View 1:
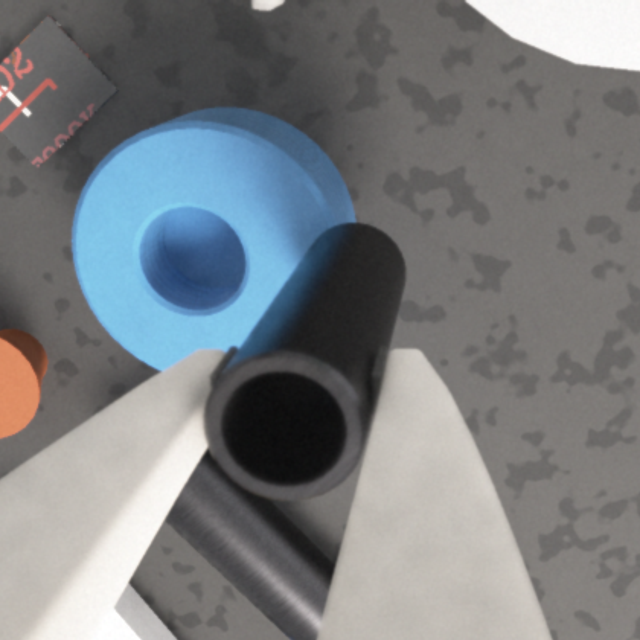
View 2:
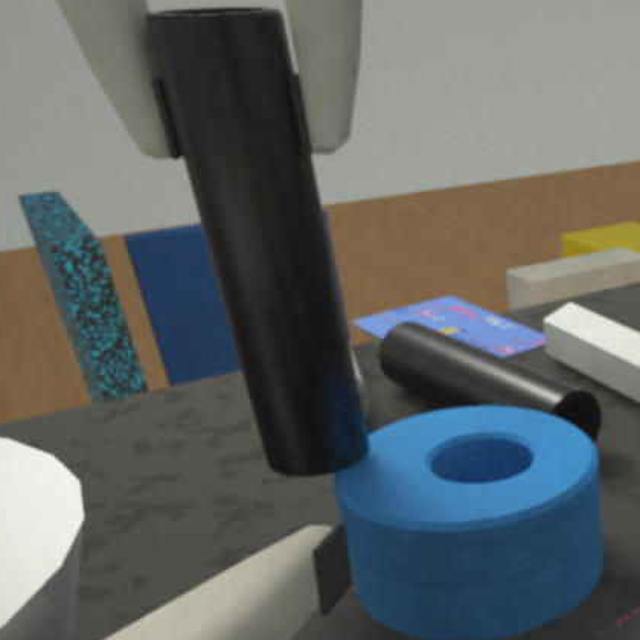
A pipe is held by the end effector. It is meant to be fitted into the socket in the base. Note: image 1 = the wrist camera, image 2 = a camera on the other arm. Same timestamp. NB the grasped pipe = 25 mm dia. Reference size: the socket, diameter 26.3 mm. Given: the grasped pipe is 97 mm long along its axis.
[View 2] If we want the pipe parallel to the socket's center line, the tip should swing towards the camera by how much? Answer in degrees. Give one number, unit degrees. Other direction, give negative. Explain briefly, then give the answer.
Tip at [319, 452]
50 mm back along its center line: [271, 253]
If it were straight, that would be at [273, 252]
The difference has a component of 0.7 px nearer to the camera
At about 1.17 px/mm, that's 0.7 / 1.17 = 0.6 mm
Its tail end leans asin(0.6 / 50) = 1° that way, so its tip points further from the camera
So: 1
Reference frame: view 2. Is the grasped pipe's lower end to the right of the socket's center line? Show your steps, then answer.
Tip at [319, 452], socket at [482, 456]
Gap along the axis ≈ 2.4 mm
Pushed straight in, it lands at [321, 461]
Its miss has a component of 159.7 px to the left
Scale that way ≈ 4.05 px/mm
Offset = 159.7 / 4.05 = 39.4 mm
So: no
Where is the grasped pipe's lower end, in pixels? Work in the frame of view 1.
[355, 272]
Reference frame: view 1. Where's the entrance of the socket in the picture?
[191, 260]
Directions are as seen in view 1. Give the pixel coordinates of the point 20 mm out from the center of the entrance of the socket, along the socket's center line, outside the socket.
[167, 282]
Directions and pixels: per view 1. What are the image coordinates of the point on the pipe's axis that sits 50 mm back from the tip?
[326, 335]
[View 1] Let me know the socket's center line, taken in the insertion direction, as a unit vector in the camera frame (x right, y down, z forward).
[0.00, -0.35, 0.94]
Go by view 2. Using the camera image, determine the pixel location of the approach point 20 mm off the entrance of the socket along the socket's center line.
[473, 383]
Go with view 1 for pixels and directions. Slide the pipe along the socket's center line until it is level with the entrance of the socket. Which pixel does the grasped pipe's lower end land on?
[356, 270]
